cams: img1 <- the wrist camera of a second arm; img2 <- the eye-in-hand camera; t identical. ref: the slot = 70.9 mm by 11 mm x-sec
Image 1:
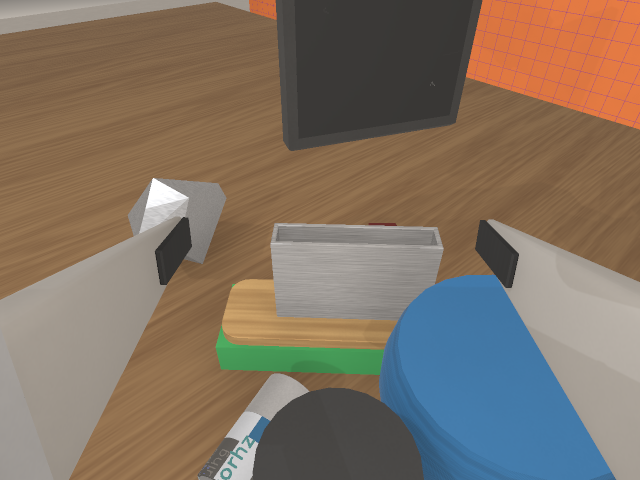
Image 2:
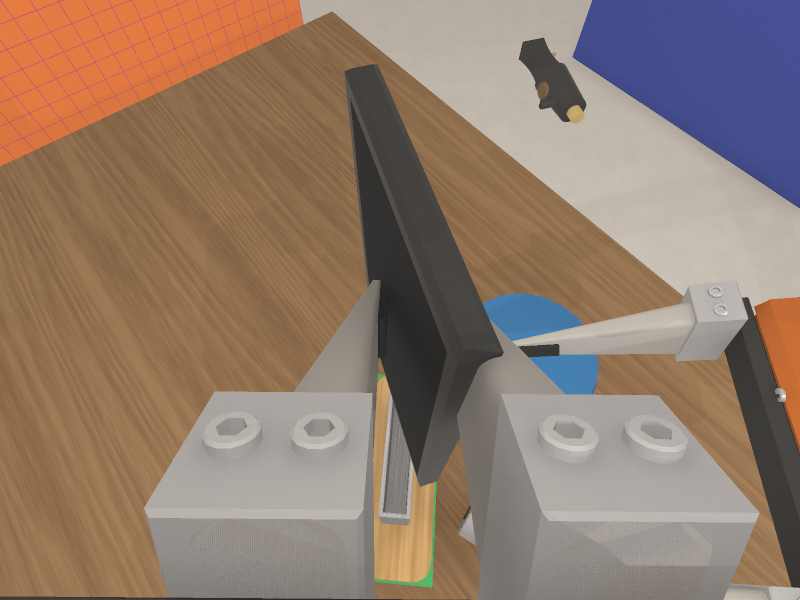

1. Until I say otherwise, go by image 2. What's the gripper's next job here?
Twist the held handset 22 degrees clockwise, as seen from its rear end. Move the held handset 3.2 mm down in the image. Then guide it straight in.

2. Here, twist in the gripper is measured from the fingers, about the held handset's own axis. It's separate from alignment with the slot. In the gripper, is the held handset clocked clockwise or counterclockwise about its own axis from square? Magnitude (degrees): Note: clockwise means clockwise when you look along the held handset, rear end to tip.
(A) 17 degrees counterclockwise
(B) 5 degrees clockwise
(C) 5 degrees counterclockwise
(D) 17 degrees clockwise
A
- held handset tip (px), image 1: (372, 135)
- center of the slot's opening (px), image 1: (356, 234)
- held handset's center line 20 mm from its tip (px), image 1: (377, 81)
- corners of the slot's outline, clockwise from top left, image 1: (278, 225), (433, 229), (438, 244), (275, 240)
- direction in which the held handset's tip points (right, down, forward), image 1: [-0.01, 0.77, 0.64]
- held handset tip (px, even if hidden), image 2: (402, 403)
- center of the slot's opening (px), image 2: (400, 437)
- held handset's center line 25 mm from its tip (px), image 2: (403, 384)
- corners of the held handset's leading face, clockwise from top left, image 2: (376, 338), (386, 335), (432, 479), (421, 482)
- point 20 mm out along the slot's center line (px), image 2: (400, 427)
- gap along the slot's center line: 48.2 mm
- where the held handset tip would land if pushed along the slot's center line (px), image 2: (401, 430)
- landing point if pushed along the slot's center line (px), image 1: (363, 235)
